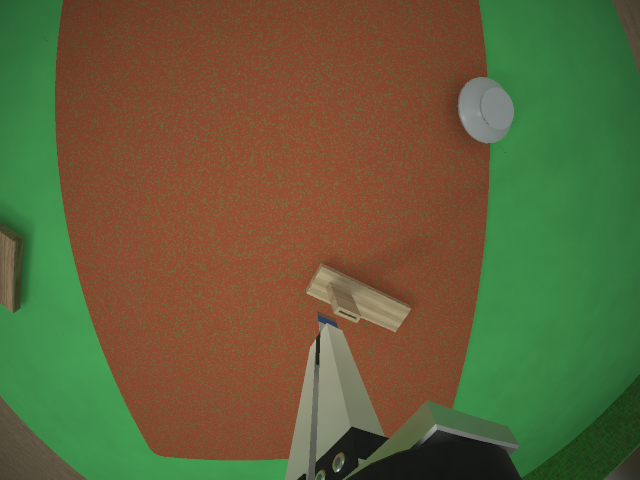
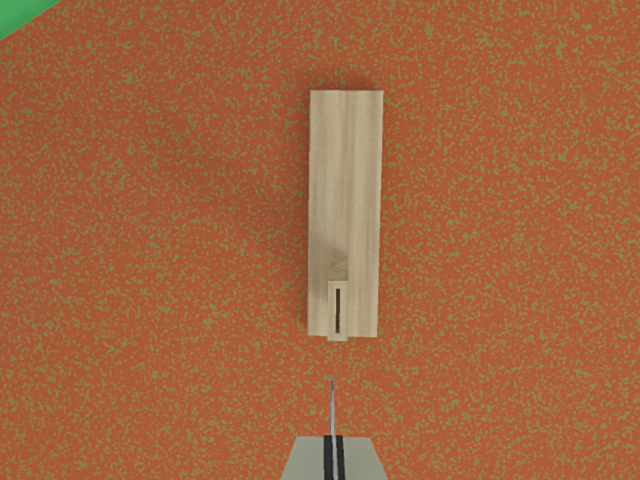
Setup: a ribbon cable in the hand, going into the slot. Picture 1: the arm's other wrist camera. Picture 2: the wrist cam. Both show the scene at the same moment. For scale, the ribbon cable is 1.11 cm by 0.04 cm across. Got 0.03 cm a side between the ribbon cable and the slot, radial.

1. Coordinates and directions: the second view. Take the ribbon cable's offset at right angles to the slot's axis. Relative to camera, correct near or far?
Near
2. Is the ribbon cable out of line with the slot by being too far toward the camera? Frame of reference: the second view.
No
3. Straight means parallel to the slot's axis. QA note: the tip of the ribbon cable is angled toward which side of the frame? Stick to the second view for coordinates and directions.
Left
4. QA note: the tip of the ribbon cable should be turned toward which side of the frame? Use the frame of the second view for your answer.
Right
